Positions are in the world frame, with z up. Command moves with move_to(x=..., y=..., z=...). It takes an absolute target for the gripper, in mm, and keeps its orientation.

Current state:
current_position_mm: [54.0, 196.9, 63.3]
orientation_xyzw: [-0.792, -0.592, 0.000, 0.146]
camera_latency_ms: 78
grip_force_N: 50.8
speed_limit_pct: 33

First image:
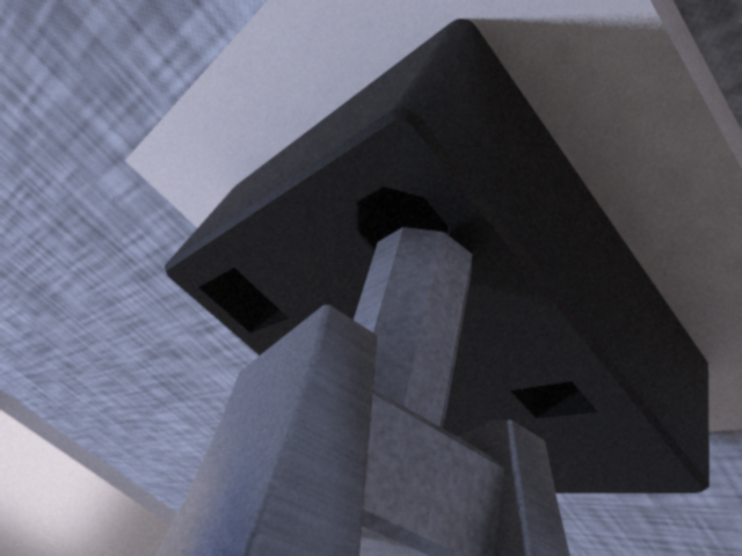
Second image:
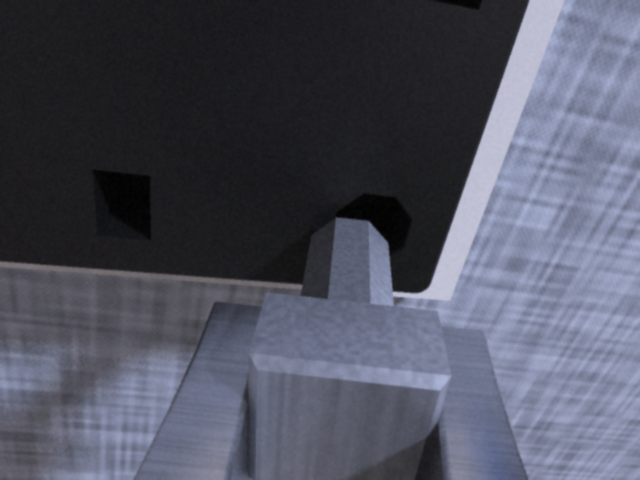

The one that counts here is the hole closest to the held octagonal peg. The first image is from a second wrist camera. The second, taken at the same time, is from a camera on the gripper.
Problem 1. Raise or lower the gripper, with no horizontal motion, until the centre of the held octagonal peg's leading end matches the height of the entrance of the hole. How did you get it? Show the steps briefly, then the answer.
Now at [54.0, 196.9, 63.3]
Move by [0.0, 0.0, -3.4]
x: 54.0 + 0.0 = 54.0
y: 196.9 + 0.0 = 196.9
z: 63.3 - 3.4 = 59.9
So: move_to(x=54.0, y=196.9, z=59.9)
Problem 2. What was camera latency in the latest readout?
78 ms
